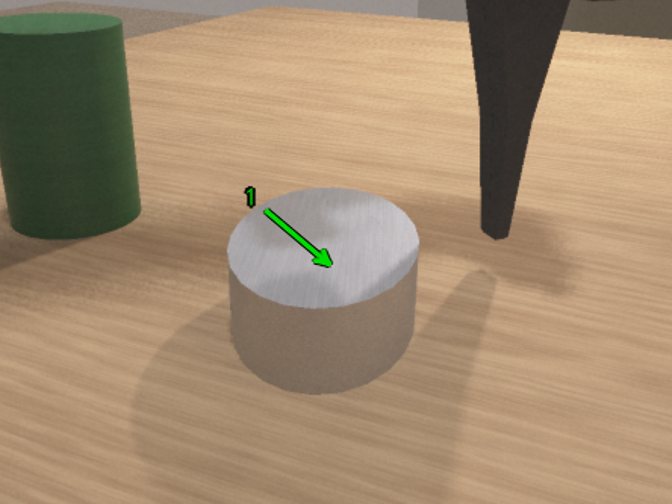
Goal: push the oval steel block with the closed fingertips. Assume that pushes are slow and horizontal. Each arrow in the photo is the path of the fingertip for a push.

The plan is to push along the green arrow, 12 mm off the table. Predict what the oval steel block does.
It slides, and turns clockwise by about 10° (seen from above).
